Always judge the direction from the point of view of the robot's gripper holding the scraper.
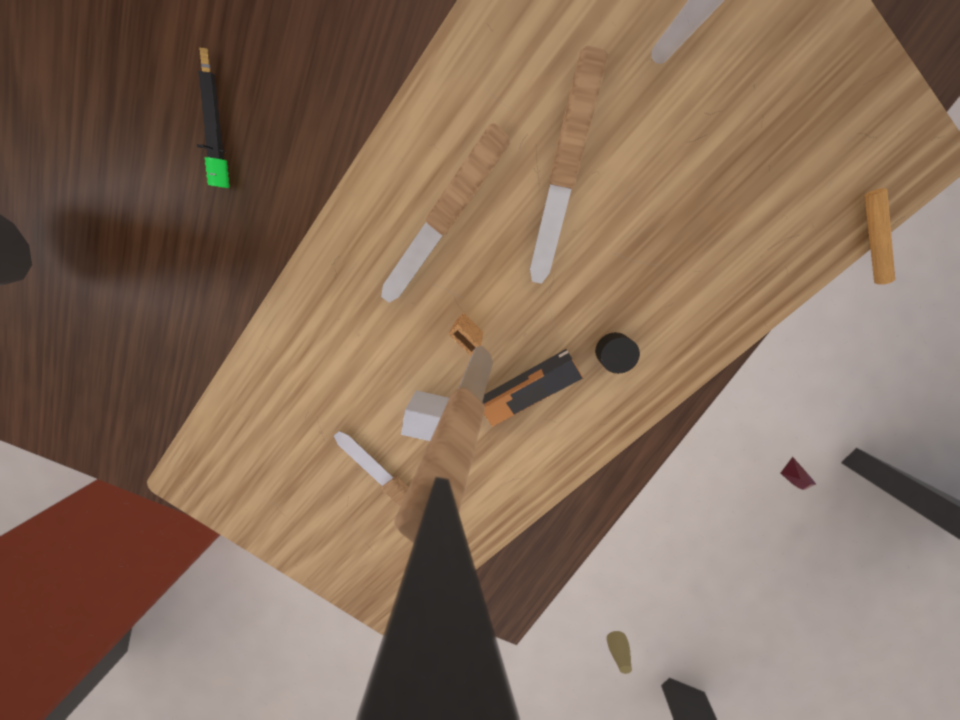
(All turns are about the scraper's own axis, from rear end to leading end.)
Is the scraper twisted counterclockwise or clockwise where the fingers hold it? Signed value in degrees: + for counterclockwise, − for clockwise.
-29
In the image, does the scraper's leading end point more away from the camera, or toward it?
Away
